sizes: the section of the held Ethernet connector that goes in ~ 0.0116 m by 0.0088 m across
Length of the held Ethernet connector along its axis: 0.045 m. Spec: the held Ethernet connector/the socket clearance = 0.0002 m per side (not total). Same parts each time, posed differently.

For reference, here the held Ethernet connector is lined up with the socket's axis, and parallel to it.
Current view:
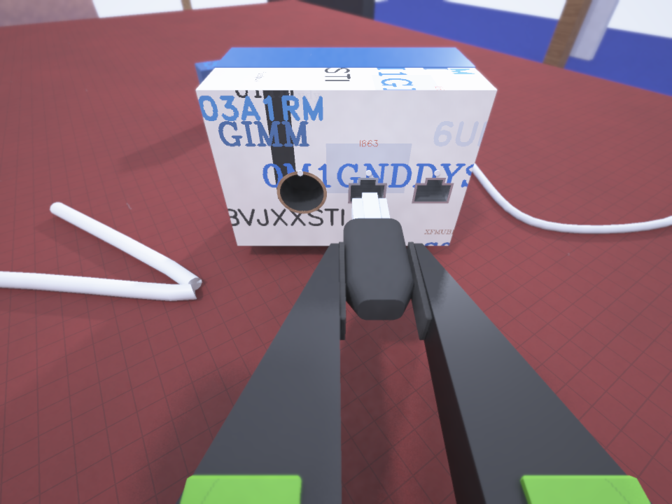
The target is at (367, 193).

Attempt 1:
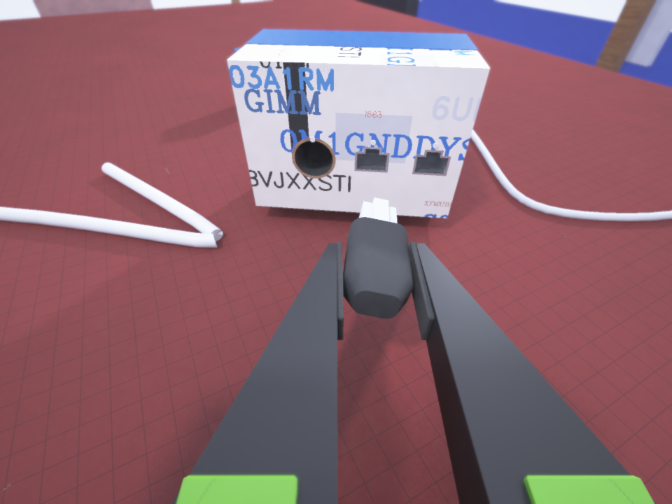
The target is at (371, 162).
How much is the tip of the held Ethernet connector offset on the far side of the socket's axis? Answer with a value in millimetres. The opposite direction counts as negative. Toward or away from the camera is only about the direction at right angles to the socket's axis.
3.9
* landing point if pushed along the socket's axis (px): (378, 170)
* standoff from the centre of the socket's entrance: 28.4 mm

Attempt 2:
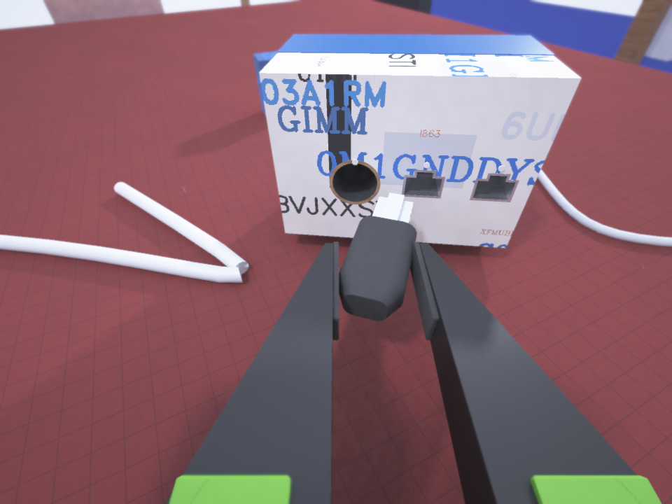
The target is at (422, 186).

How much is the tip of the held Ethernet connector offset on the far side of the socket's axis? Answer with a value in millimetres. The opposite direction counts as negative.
2.6
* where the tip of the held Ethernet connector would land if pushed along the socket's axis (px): (395, 195)
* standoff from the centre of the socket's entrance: 7.0 mm

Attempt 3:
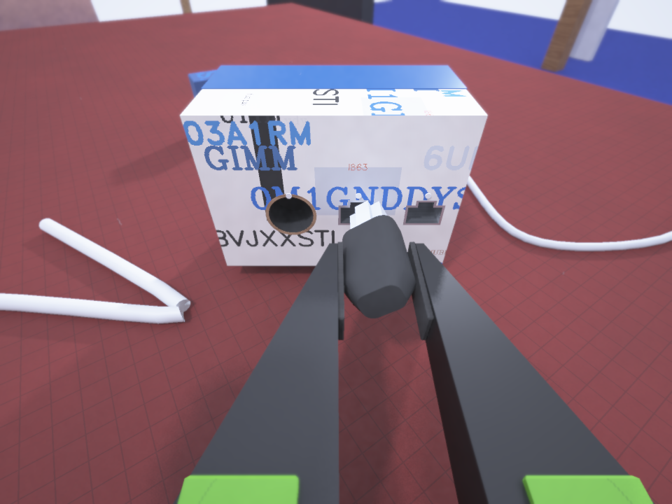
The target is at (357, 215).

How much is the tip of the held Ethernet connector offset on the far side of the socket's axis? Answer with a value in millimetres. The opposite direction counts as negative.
-0.3
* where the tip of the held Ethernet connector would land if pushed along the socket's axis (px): (368, 213)
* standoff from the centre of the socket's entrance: 1.0 mm

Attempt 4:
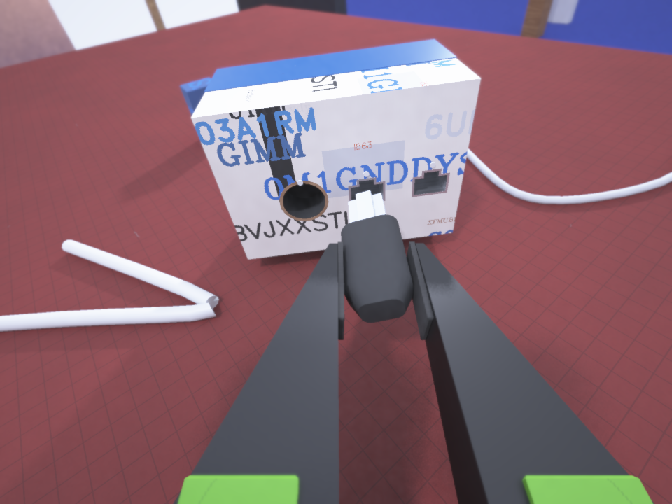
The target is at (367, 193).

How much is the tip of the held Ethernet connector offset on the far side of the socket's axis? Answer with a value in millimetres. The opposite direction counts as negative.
-3.0
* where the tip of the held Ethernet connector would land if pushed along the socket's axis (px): (362, 187)
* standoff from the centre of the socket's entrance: 10.3 mm

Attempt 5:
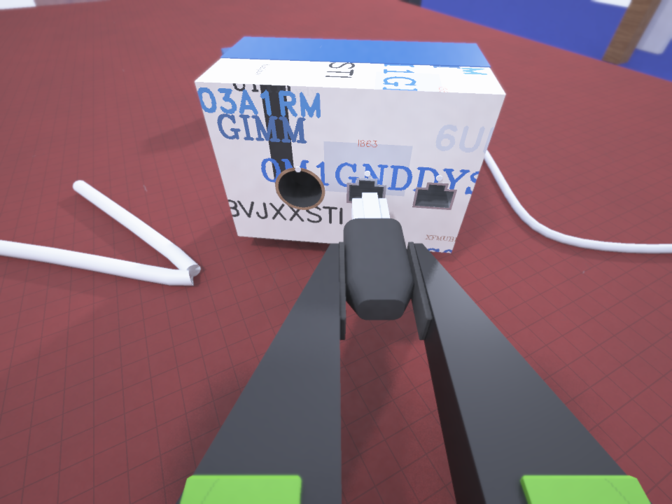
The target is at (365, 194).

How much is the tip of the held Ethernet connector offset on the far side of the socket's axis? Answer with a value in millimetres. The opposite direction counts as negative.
1.4
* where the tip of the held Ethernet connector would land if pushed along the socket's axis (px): (369, 197)
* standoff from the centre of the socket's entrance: 4.7 mm

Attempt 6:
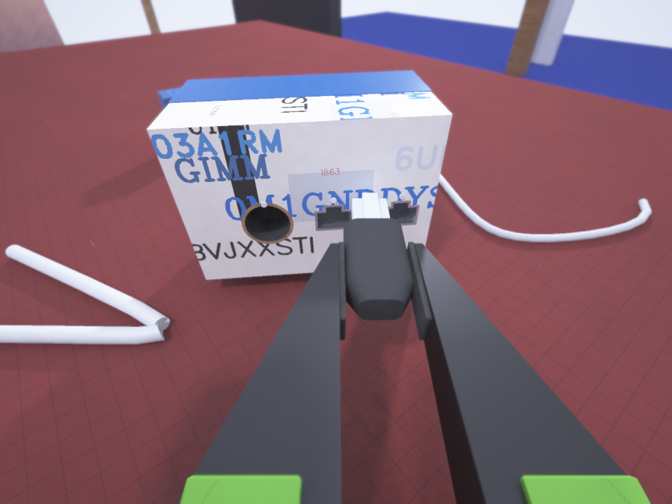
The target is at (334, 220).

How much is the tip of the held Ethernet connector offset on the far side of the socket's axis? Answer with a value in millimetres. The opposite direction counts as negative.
-3.8
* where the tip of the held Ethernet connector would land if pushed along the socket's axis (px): (368, 204)
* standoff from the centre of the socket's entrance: 0.9 mm

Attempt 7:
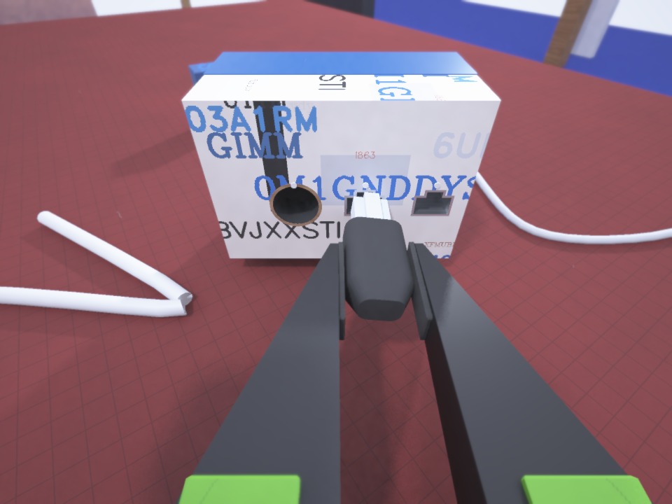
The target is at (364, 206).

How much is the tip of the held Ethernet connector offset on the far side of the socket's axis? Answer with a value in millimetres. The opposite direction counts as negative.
-0.1
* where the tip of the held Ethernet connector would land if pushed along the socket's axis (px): (368, 205)
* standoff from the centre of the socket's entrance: 0.1 mm
